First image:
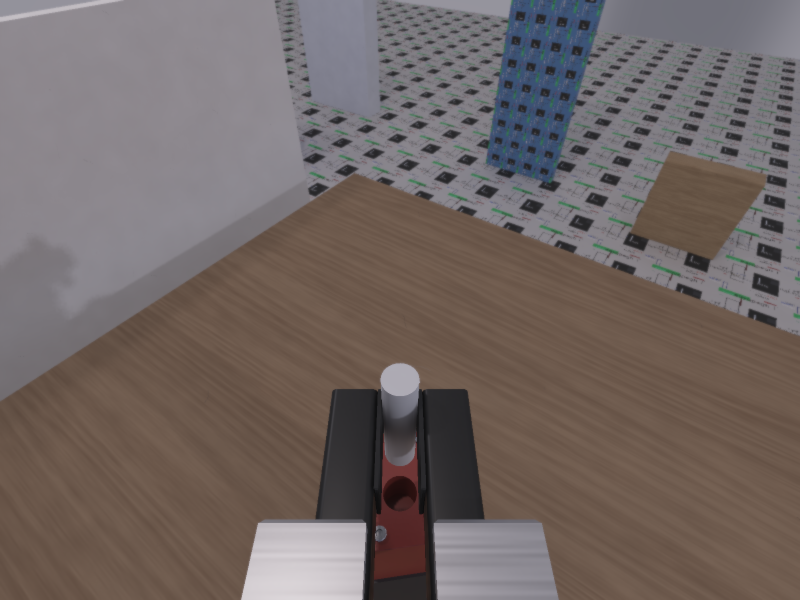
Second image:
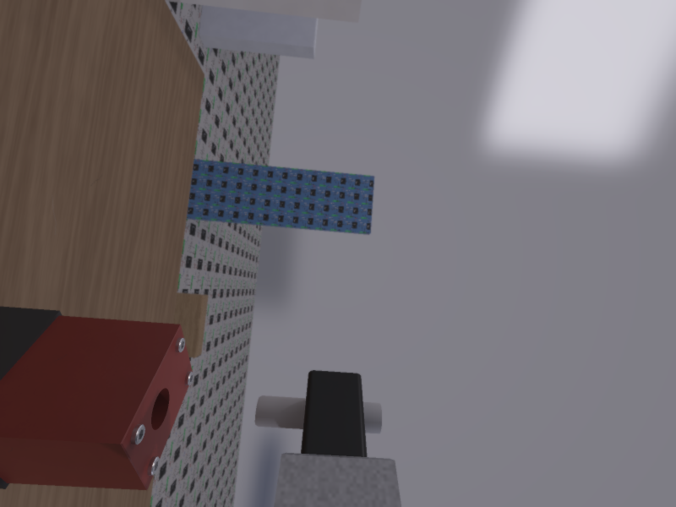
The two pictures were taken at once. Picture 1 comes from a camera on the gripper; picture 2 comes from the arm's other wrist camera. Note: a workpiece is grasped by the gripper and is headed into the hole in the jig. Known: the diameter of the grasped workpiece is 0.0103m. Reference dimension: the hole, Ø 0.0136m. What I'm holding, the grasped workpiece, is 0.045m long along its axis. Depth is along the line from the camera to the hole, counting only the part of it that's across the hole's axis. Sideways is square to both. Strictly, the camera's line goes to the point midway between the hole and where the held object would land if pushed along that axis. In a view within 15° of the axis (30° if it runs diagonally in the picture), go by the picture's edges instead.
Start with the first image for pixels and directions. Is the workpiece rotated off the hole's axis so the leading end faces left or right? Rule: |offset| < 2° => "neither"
neither

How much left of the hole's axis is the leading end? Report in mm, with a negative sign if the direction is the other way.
0

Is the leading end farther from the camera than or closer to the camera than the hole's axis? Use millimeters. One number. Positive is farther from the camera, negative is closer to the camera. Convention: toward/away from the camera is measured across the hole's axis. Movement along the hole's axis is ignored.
2

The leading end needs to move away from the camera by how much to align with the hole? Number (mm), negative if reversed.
-2

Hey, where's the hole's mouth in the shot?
(399, 493)

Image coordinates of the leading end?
(399, 452)

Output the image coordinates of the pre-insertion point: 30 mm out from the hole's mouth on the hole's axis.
(399, 461)

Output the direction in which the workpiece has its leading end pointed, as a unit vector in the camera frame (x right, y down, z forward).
[0.00, 0.70, 0.71]

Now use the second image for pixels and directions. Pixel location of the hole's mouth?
(160, 408)

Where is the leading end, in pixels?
(257, 410)

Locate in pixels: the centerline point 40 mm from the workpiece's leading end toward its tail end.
(367, 417)

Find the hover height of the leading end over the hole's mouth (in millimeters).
34 mm

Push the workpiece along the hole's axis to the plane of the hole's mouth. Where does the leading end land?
(162, 404)

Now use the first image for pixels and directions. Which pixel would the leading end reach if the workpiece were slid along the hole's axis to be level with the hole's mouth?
(399, 488)

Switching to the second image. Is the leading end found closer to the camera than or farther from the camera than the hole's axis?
farther
